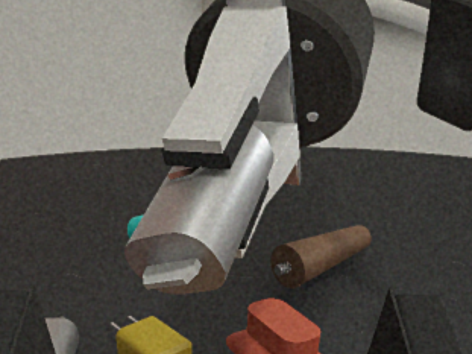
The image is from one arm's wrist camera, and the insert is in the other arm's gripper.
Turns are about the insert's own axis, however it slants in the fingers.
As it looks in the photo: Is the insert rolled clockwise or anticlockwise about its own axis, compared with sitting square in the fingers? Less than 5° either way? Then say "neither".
Anticlockwise
